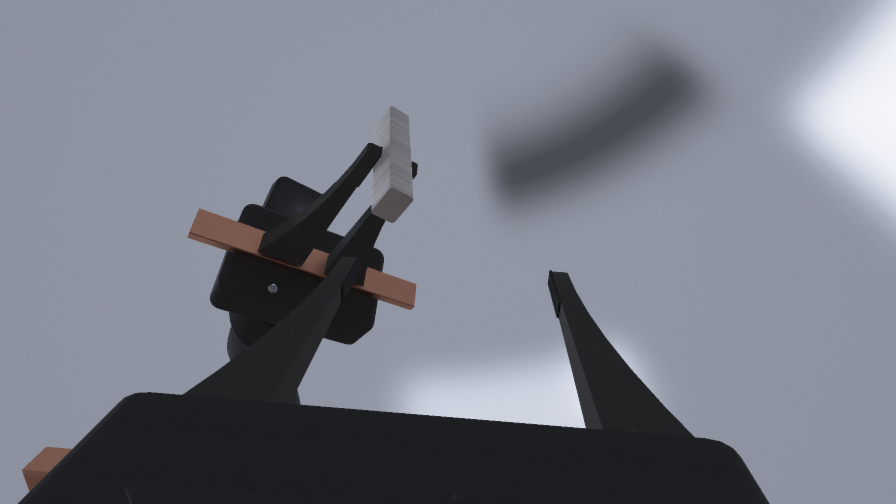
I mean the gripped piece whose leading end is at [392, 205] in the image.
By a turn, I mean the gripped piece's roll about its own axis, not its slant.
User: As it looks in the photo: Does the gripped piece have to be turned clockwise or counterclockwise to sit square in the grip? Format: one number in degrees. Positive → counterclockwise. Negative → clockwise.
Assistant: 6

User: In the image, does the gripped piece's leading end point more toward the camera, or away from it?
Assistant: toward

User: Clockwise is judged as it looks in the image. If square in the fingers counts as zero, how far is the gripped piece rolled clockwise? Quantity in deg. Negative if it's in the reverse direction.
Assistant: 6
